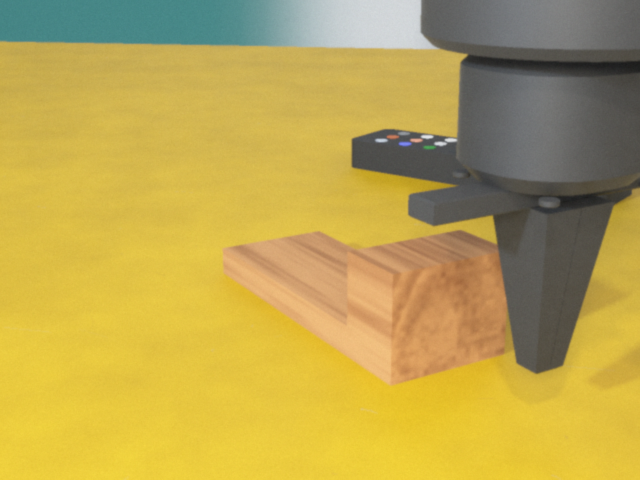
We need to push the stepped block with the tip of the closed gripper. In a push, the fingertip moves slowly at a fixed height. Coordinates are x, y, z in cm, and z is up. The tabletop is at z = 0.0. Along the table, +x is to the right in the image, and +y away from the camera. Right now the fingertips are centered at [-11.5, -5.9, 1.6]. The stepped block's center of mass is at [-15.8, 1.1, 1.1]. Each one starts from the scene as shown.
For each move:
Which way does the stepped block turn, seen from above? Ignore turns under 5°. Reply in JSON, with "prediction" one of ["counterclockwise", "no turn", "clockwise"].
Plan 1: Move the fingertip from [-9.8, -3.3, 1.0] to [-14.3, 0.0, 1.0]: {"prediction": "no turn"}
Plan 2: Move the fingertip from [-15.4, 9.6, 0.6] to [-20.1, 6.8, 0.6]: {"prediction": "counterclockwise"}
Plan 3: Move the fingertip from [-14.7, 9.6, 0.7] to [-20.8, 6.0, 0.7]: {"prediction": "counterclockwise"}
